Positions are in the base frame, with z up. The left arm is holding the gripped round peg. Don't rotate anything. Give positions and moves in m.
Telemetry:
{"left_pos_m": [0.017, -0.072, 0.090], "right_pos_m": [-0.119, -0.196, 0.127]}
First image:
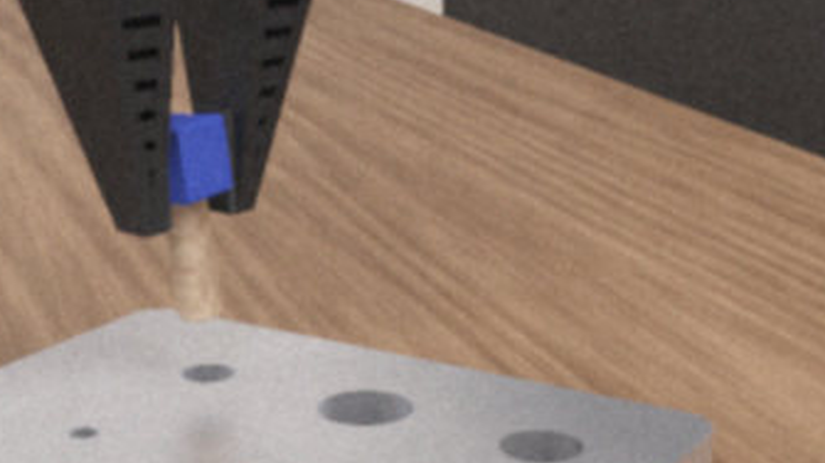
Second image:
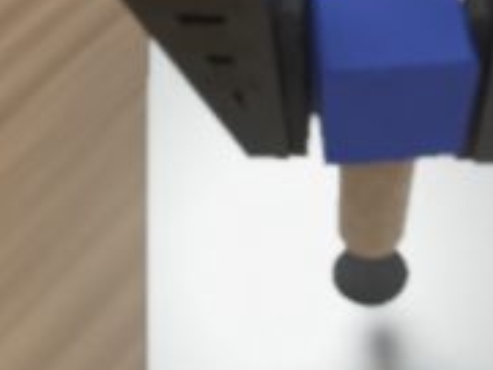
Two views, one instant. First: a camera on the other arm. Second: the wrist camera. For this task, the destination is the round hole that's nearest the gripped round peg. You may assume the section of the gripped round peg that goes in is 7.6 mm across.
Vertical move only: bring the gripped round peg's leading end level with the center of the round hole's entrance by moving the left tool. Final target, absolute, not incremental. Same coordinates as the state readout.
[0.017, -0.072, 0.080]
